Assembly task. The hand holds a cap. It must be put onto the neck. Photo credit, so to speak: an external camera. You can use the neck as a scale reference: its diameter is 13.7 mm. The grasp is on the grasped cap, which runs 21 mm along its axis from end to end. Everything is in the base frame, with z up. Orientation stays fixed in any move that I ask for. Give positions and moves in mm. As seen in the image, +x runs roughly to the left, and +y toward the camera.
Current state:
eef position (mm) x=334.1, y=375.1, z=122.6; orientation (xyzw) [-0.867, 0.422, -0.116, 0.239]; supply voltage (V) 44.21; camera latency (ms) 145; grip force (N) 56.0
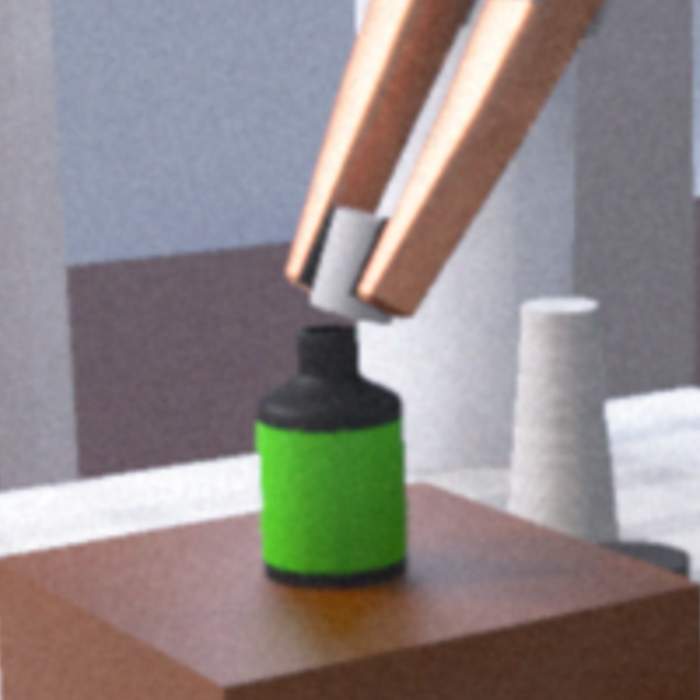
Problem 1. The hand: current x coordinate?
334.1 mm
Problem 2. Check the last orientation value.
[-0.867, 0.422, -0.116, 0.239]
